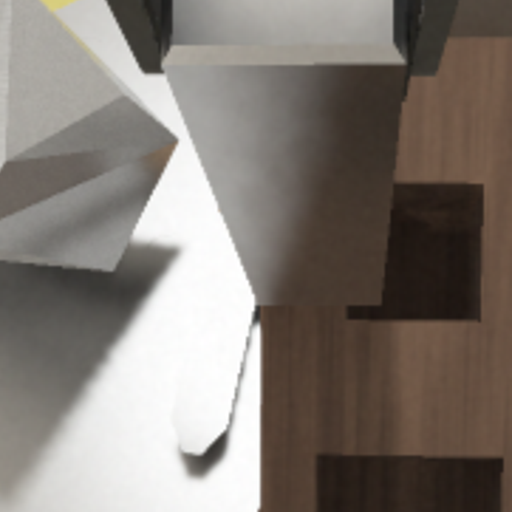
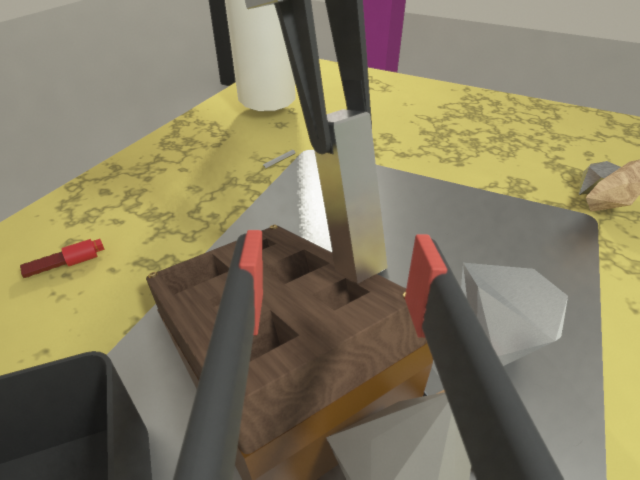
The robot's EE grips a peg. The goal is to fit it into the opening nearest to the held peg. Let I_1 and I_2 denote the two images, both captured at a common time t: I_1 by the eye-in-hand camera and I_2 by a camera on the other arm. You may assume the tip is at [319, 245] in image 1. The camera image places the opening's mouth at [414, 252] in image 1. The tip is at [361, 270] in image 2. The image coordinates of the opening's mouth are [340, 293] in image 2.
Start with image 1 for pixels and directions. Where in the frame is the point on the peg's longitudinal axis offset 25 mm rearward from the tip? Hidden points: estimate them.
[313, 196]

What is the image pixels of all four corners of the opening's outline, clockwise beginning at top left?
[347, 182], [484, 183], [480, 321], [345, 320]

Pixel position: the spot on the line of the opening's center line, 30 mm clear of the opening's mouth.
[423, 207]

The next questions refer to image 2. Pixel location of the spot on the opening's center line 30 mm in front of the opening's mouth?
[330, 247]

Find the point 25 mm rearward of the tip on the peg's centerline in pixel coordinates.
[355, 233]

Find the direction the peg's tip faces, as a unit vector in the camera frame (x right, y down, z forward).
[0.17, 0.88, 0.45]

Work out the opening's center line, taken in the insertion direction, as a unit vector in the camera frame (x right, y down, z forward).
[0.19, 0.90, 0.39]

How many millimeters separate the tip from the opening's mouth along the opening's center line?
7.2 mm

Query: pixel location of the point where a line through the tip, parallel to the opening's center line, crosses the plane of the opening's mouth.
[363, 281]

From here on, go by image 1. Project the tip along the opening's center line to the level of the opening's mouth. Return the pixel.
[321, 254]

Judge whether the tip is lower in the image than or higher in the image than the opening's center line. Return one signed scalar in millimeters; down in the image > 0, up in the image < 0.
0.4

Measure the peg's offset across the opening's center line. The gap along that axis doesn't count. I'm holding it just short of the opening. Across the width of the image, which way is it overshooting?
To the left.

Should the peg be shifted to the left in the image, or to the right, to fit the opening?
It should be shifted to the right.

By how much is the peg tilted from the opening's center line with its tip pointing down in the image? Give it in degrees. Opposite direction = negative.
4

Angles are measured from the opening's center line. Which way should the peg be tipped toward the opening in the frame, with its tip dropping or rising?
rising

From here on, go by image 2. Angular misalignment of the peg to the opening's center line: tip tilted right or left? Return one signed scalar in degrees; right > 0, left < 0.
-1
